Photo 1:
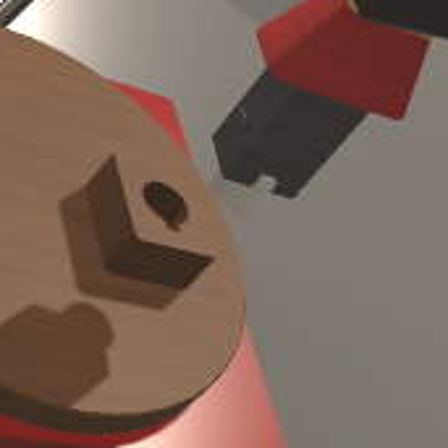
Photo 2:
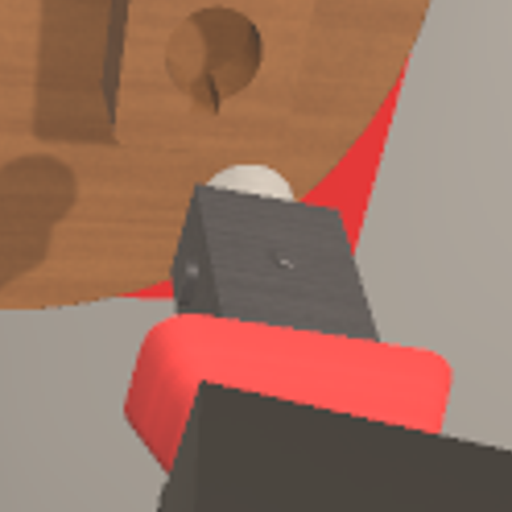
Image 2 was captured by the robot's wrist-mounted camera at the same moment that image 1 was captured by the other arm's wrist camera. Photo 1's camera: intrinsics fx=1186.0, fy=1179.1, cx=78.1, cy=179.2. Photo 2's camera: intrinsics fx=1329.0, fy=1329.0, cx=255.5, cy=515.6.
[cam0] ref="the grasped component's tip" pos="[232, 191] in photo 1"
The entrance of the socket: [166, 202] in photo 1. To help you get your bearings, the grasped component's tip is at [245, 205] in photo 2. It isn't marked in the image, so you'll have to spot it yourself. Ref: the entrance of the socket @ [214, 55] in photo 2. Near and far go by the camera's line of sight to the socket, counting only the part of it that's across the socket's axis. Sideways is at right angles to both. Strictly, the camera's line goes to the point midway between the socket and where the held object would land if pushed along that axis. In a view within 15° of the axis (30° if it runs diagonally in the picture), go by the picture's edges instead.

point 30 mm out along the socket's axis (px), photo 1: [275, 82]
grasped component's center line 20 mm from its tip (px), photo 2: [277, 341]
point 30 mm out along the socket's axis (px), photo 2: [282, 240]
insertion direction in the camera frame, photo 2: [-0.20, -0.71, 0.67]
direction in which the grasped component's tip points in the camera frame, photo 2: [-0.13, -0.71, 0.69]
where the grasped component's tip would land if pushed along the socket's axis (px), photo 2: [219, 130]
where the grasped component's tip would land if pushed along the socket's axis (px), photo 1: [185, 240]

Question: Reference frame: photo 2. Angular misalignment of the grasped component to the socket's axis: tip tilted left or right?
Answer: right

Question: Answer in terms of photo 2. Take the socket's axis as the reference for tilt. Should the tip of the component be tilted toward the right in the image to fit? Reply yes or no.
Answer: no

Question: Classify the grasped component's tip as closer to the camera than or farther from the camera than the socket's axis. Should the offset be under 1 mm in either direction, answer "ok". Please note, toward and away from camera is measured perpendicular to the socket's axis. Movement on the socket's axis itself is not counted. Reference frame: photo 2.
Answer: farther

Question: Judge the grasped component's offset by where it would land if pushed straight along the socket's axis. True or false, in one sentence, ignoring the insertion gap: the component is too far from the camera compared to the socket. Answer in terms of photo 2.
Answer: True, it is too far from the camera.

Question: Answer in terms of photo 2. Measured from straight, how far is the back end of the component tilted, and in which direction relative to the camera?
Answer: 2.1°, toward the camera

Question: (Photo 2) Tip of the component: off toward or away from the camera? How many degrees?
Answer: Away, 2.1°
